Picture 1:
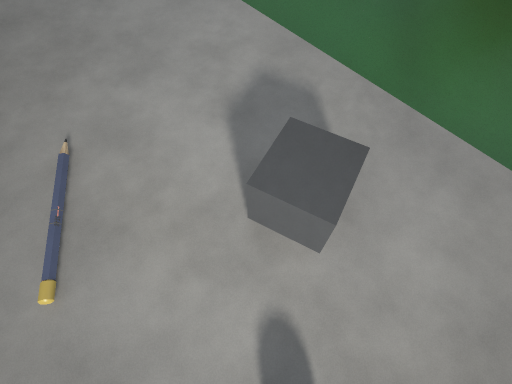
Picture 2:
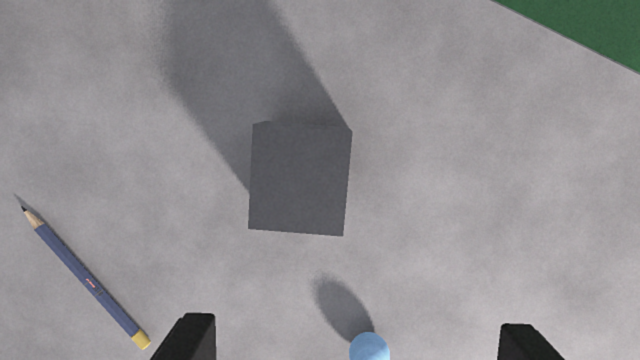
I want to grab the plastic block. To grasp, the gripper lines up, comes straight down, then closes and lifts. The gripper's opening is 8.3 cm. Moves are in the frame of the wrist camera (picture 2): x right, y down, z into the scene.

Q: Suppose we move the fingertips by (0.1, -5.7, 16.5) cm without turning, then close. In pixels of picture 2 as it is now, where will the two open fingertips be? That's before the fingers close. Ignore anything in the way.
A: (278, 171) and (395, 174)

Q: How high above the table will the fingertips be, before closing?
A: 0.8 cm

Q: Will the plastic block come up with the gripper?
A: No.

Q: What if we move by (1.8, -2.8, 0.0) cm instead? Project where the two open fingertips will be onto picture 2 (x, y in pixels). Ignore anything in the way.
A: (276, 255) and (556, 263)

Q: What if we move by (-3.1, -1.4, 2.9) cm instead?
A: (152, 280) and (376, 287)

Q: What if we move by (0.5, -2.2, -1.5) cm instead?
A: (223, 288) and (541, 299)
